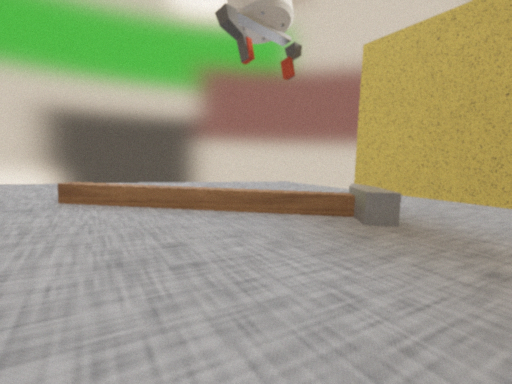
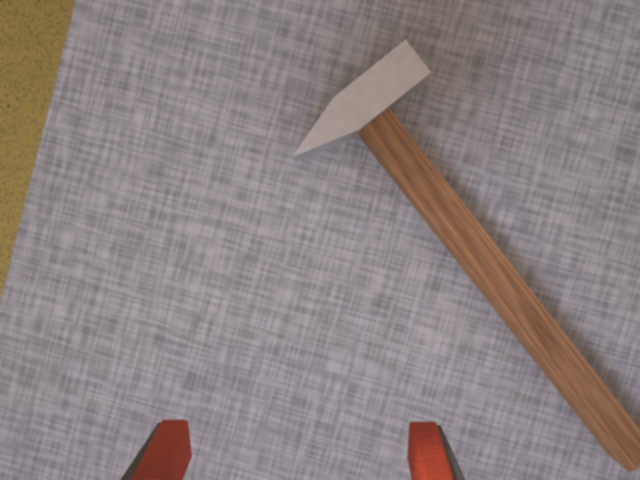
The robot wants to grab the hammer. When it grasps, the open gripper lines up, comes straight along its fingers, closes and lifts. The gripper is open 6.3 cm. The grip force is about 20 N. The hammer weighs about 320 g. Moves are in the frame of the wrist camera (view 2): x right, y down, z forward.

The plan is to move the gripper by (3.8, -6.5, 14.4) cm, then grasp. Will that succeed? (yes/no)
no

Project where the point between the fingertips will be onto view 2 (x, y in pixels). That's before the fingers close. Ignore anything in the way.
(373, 227)

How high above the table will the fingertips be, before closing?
-0.4 cm
